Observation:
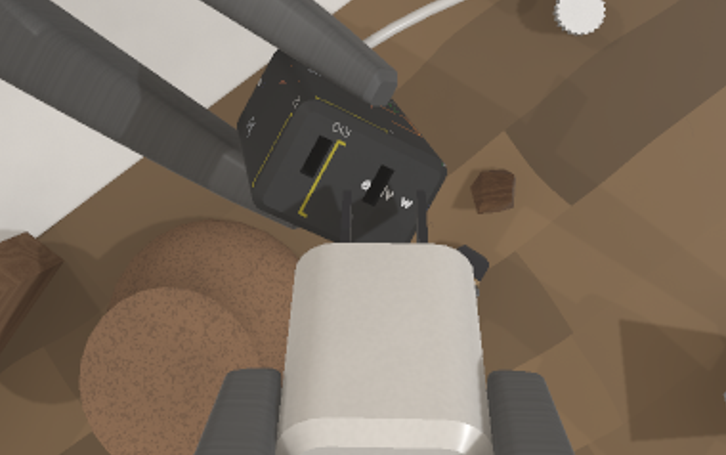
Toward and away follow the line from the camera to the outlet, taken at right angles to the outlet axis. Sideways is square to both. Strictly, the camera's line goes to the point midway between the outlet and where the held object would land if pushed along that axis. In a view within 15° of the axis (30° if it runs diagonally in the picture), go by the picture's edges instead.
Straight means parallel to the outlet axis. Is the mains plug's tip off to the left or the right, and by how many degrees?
The right, 19°
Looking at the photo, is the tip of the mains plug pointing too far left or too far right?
It's pointing too far right.
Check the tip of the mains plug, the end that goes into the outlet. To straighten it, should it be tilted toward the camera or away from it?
Away from it
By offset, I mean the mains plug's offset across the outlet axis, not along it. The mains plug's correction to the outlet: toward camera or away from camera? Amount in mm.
Toward camera, 6.6 mm.
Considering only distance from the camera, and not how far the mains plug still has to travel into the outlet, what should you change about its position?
Move it closer to the camera
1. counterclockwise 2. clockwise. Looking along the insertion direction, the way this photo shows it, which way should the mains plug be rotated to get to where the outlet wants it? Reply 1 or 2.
2
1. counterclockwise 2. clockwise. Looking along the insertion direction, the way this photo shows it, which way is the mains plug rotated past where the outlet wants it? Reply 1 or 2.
1
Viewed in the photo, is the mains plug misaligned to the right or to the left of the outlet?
Right
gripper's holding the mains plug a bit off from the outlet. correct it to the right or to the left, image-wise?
to the left
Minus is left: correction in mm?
-3.0 mm
